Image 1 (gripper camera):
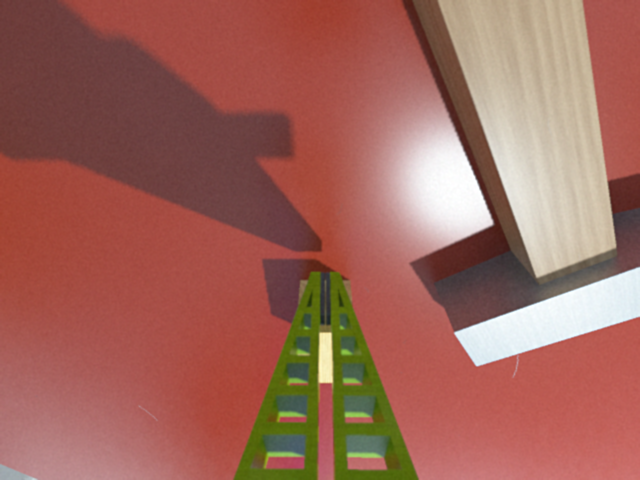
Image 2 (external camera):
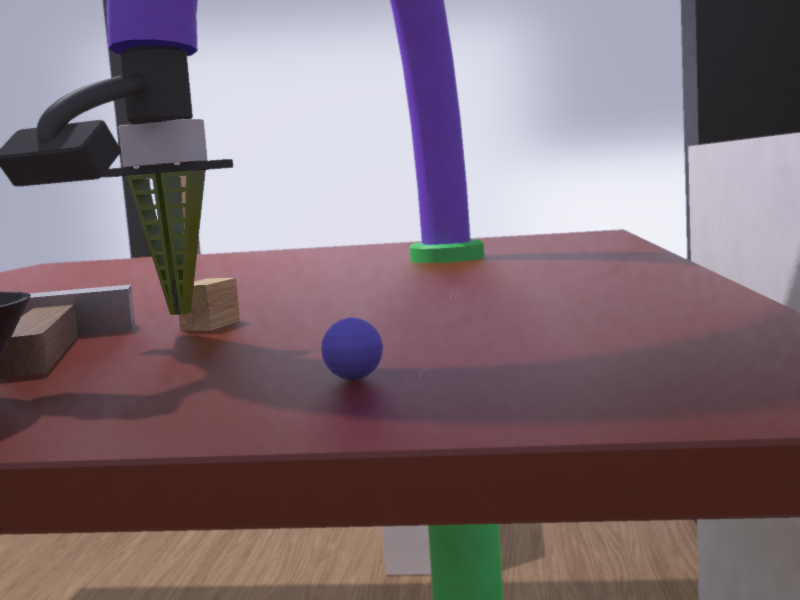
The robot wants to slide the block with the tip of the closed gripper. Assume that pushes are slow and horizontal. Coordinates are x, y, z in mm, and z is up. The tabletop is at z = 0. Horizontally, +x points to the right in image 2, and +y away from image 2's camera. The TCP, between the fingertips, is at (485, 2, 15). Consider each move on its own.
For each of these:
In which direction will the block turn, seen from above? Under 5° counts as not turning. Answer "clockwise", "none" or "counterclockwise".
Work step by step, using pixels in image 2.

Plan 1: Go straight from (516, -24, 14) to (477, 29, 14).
Center of mass: (208, 303)
Path: (216, 317) to (179, 310)
Looking along the push, its line passes 21 mm left of the center of mass.
Pushing on the left turns it clockwise.
Answer: clockwise

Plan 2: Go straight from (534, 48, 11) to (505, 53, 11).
Center of mass: (208, 303)
Path: (258, 305) to (222, 307)
Looking along the push, its line passes 18 mm right of the center of mass.
Pushing on the right turns it counterclockwise.
Answer: counterclockwise

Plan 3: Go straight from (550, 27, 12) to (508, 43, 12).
Center of mass: (208, 303)
Path: (275, 307) to (224, 308)
Looking along the push, its line passes 10 mm right of the center of mass.
Pushing on the right turns it counterclockwise.
Answer: counterclockwise

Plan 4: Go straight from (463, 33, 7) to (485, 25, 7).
Center of mass: (208, 303)
Path: (163, 320) to (189, 319)
Looking along the push, its line passes 15 mm right of the center of mass.
Pushing on the right turns it counterclockwise.
Answer: counterclockwise

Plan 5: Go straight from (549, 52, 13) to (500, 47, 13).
Center of mass: (208, 303)
Path: (279, 300) to (215, 305)
Looking along the push, its line passes 11 mm right of the center of mass.
Pushing on the right turns it counterclockwise.
Answer: counterclockwise
